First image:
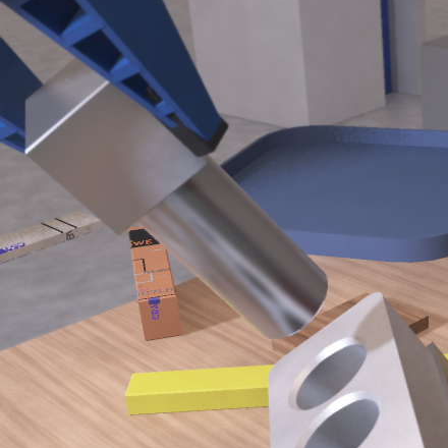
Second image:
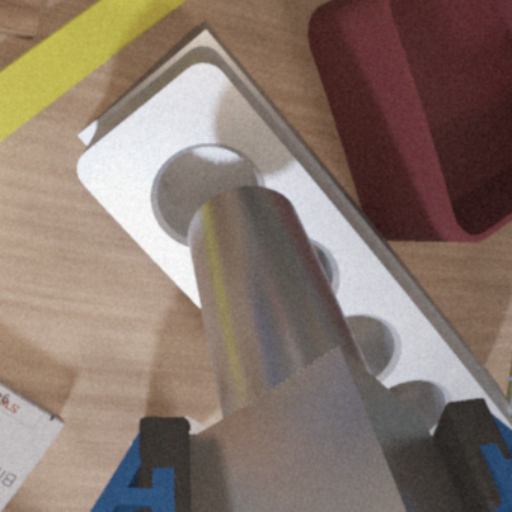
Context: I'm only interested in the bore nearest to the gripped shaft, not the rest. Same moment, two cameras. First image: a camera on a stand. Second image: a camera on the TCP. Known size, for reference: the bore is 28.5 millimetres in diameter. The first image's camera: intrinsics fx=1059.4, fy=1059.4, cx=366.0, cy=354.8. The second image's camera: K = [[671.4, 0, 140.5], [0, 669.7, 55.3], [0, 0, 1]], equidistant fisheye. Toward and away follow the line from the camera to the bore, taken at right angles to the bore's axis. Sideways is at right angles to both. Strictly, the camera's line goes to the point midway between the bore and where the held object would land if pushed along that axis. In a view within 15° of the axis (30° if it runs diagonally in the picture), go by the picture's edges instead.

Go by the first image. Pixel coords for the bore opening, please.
x=327, y=372

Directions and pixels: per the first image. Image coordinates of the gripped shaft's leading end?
x=294, y=305

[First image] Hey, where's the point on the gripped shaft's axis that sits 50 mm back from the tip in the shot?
x=184, y=199

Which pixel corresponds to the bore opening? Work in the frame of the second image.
x=208, y=198

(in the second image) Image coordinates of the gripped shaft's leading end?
x=243, y=230

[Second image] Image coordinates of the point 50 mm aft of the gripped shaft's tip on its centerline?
x=294, y=387

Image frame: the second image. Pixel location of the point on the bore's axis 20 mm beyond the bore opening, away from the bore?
x=209, y=228

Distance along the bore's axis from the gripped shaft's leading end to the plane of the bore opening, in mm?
26 mm

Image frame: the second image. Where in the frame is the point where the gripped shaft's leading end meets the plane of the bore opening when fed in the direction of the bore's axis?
x=237, y=190

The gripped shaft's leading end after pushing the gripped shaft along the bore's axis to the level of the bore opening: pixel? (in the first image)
x=347, y=364

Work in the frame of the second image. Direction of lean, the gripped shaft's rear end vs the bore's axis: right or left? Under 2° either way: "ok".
right

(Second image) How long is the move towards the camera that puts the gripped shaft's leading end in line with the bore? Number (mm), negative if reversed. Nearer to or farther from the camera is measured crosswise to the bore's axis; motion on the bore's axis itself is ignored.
-2

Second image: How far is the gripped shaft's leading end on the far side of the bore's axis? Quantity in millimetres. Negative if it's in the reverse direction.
-2

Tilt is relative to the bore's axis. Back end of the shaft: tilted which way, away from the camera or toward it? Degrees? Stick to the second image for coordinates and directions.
Away from the camera, 11°

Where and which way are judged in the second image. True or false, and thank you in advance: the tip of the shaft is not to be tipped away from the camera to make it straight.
False
